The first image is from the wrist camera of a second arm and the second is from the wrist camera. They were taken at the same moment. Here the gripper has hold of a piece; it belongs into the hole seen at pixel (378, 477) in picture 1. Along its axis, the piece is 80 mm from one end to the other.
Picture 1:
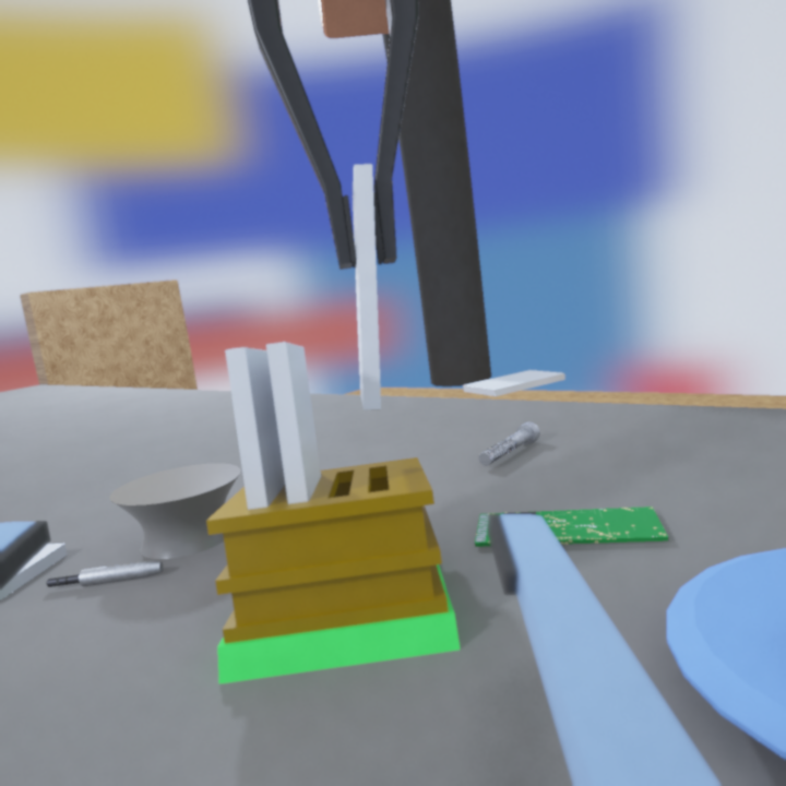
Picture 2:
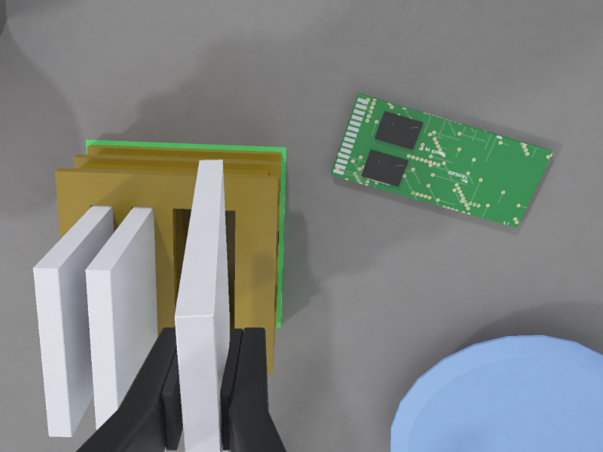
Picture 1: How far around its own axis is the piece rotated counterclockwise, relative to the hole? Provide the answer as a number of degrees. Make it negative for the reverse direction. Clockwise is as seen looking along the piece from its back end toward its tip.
2

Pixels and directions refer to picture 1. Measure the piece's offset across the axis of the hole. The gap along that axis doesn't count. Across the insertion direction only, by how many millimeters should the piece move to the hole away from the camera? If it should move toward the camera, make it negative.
-22 mm

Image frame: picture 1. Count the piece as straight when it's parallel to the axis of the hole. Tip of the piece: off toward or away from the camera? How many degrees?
Away, 3°

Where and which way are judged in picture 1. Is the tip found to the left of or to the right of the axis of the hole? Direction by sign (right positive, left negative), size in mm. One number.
1
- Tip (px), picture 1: (369, 402)
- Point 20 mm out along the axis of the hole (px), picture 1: (370, 419)
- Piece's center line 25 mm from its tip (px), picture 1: (367, 334)
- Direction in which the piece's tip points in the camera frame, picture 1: [0.03, 0.99, 0.10]
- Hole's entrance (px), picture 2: (224, 282)
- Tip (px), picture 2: (215, 243)
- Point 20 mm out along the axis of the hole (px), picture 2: (216, 311)
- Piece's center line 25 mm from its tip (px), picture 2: (212, 286)
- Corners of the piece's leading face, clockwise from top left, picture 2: (199, 160), (222, 159), (229, 319), (208, 320)
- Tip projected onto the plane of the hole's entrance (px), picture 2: (225, 215)
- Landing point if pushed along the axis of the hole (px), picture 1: (378, 467)
